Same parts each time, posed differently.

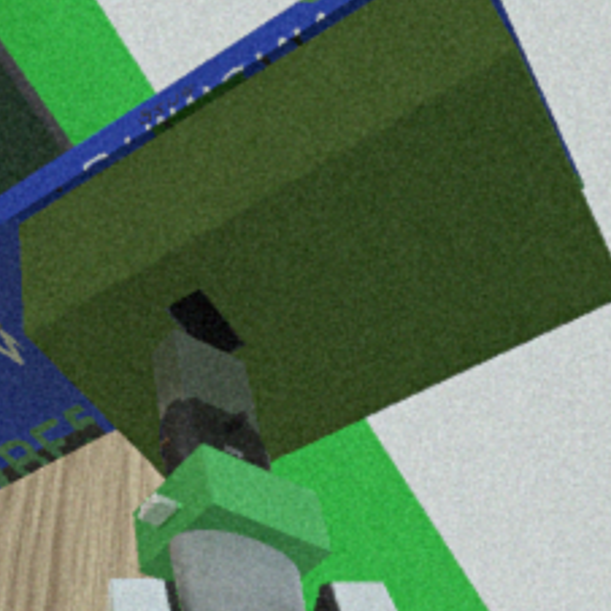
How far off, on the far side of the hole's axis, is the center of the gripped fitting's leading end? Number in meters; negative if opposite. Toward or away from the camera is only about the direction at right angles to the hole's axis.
-0.003

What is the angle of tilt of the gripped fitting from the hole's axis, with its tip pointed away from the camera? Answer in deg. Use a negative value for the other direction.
0

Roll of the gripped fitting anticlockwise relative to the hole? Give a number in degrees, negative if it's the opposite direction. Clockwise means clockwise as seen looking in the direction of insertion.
23

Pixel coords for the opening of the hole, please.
[205, 327]

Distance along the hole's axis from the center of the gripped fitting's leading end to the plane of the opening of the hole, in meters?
0.009 m

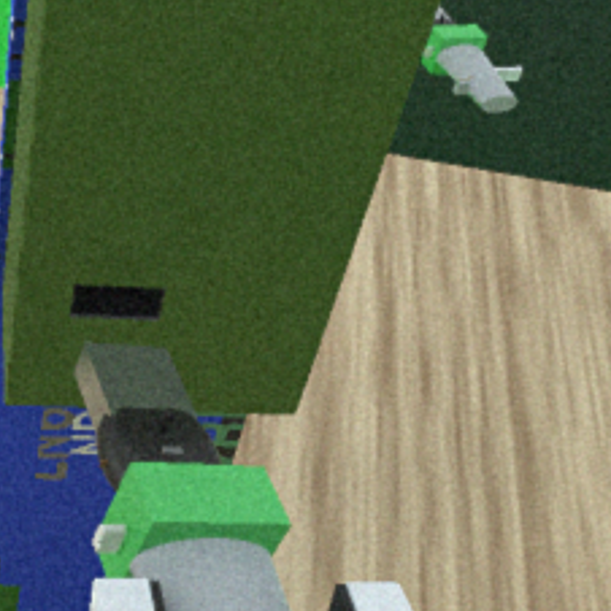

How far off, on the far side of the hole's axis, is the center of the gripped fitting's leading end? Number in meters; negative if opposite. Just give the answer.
-0.002

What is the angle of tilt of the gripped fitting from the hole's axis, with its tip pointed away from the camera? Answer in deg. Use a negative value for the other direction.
-2

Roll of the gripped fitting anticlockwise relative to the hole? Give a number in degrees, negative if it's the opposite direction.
-11

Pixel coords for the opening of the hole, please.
[117, 302]

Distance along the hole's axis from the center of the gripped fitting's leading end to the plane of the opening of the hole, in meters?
0.014 m

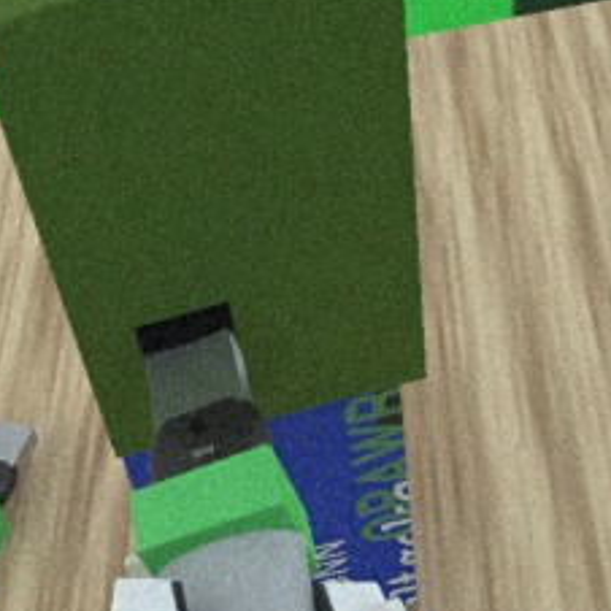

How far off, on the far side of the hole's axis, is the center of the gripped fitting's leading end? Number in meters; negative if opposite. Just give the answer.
0.002

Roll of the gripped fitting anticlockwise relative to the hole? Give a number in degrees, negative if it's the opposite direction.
11

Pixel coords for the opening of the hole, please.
[185, 330]

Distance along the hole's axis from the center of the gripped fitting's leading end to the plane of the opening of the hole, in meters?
0.003 m

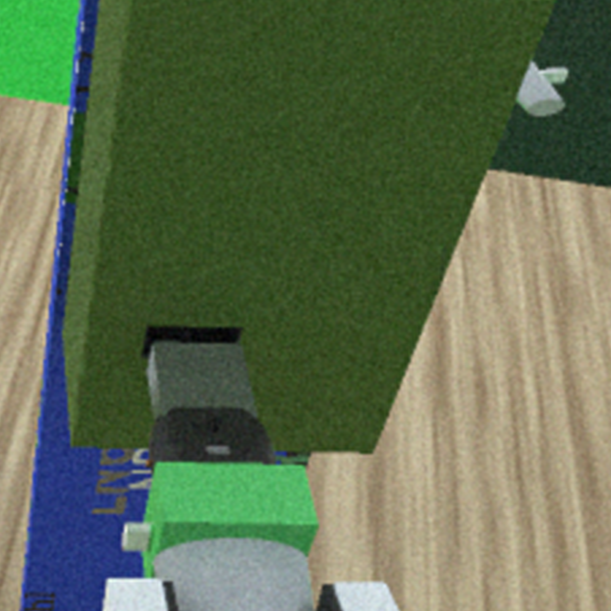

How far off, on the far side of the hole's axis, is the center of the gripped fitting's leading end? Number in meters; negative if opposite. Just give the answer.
0.000

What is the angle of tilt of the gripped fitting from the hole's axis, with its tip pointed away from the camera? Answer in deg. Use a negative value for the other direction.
0

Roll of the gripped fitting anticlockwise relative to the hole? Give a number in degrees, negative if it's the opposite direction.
0

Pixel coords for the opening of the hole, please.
[191, 343]

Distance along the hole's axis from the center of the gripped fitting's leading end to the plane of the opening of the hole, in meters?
0.003 m

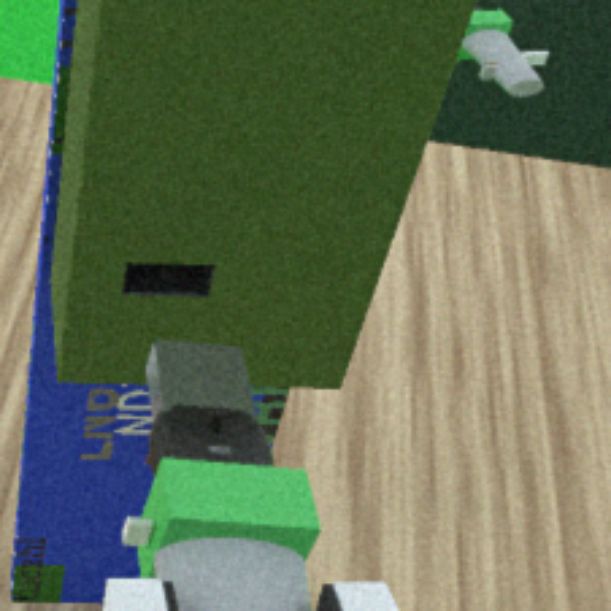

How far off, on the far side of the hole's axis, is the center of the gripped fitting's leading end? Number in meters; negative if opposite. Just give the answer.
-0.002

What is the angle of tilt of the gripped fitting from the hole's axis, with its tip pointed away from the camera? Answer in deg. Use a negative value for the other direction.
0

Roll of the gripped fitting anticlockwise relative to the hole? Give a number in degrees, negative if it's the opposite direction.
-5

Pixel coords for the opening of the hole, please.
[168, 280]

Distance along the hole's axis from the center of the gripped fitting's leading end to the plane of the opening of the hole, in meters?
0.020 m

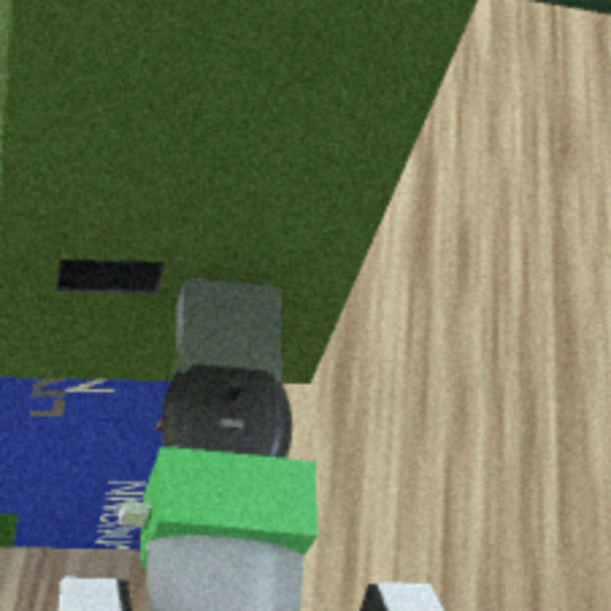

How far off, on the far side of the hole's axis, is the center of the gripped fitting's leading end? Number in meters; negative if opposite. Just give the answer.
0.005

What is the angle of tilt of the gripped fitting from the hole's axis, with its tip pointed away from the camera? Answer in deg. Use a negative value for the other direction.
-6

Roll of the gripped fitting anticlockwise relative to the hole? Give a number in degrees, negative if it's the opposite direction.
0

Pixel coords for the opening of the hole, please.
[109, 277]

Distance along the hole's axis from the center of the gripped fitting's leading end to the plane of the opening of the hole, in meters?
0.001 m

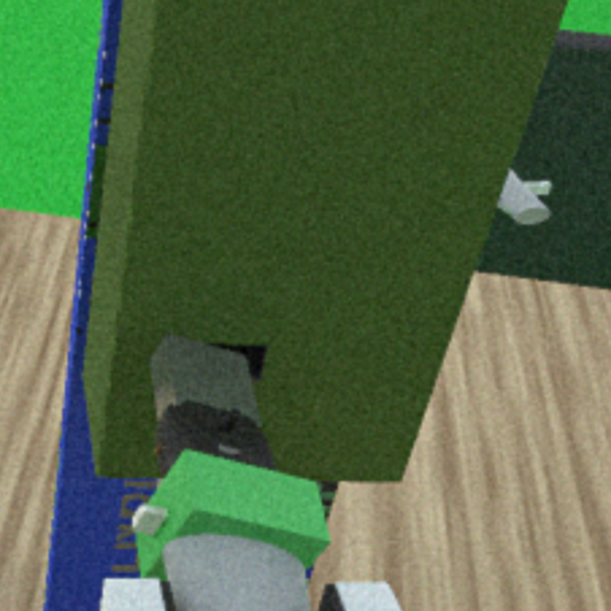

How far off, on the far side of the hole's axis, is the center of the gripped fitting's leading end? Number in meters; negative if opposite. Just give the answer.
-0.002

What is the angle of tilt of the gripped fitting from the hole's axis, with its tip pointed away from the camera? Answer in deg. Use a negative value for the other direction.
-7

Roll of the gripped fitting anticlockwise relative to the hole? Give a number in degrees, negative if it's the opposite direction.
-17

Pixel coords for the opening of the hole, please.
[217, 362]

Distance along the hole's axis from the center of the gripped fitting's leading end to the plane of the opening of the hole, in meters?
0.001 m

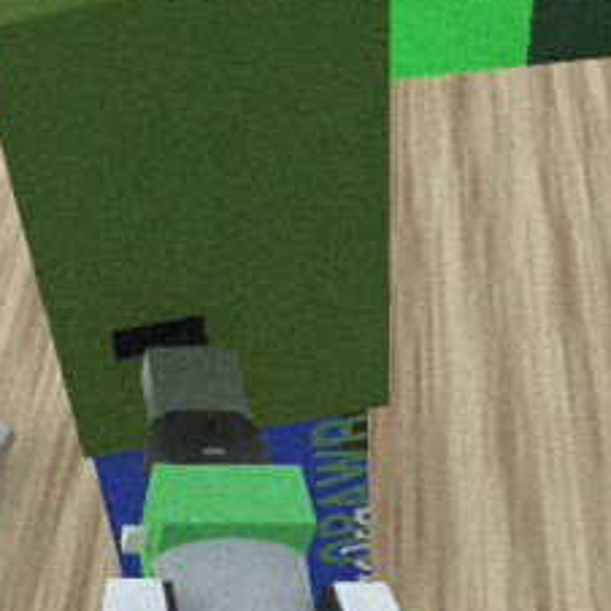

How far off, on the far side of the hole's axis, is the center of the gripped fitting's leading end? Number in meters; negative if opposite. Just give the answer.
0.000

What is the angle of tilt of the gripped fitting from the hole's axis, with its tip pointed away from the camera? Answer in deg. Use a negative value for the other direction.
0

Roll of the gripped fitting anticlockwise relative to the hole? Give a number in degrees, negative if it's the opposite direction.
-16

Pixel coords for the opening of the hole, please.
[159, 339]

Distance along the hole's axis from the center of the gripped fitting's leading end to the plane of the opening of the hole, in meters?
0.006 m
